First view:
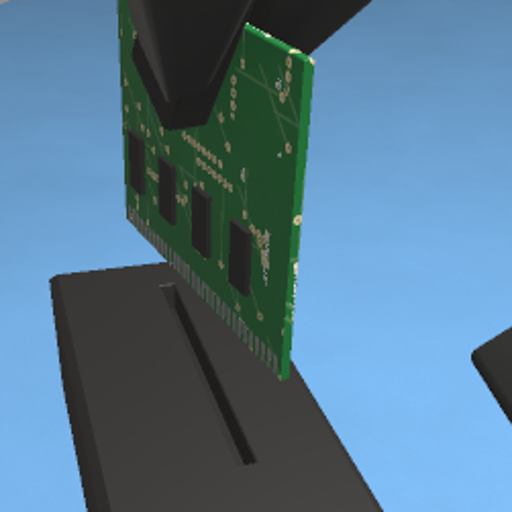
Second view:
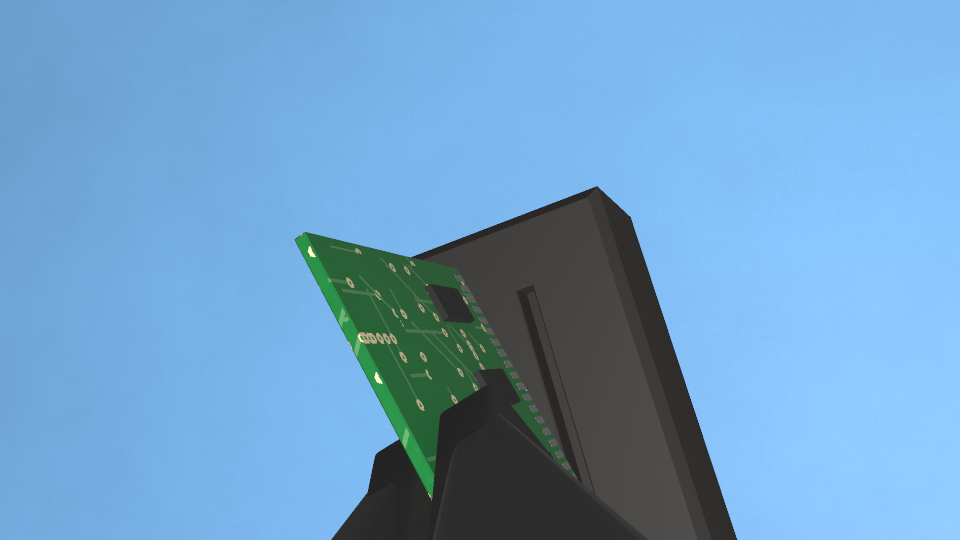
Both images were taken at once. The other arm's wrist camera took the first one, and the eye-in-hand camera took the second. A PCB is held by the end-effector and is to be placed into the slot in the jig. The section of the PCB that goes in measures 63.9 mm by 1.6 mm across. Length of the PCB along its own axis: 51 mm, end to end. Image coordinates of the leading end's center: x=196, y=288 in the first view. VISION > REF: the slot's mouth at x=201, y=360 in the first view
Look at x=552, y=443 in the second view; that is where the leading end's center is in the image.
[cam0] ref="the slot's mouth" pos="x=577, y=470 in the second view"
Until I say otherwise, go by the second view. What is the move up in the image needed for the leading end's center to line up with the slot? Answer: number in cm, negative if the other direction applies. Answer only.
-0.49
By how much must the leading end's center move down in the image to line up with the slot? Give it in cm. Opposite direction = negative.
0.49
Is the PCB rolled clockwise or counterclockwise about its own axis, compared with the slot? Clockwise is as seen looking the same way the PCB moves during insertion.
Counterclockwise
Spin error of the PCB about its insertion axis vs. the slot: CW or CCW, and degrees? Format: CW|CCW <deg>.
CCW 13
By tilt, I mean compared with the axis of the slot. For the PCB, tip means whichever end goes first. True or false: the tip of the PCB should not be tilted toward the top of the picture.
True
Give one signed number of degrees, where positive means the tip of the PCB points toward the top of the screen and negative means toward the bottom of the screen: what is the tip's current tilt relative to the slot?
4
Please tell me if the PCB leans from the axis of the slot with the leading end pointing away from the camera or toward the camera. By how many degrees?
Away, 1 degree
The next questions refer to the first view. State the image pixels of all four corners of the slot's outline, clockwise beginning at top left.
x=160, y=285, x=173, y=283, x=256, y=462, x=238, y=465
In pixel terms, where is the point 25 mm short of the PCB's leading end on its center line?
x=197, y=160
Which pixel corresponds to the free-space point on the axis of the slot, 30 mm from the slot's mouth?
x=196, y=209
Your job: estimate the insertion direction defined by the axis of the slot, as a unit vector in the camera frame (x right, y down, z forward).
[0.00, 0.84, 0.54]
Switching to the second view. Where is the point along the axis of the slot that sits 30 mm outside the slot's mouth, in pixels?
x=521, y=483
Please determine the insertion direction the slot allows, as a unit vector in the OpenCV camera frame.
[0.35, 0.14, 0.92]
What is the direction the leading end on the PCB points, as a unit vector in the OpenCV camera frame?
[0.32, 0.08, 0.94]
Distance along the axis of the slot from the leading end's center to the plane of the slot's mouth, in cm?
1.25 cm
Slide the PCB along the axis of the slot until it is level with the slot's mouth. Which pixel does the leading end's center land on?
x=573, y=440
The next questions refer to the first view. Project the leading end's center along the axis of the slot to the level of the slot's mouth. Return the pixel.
x=198, y=347
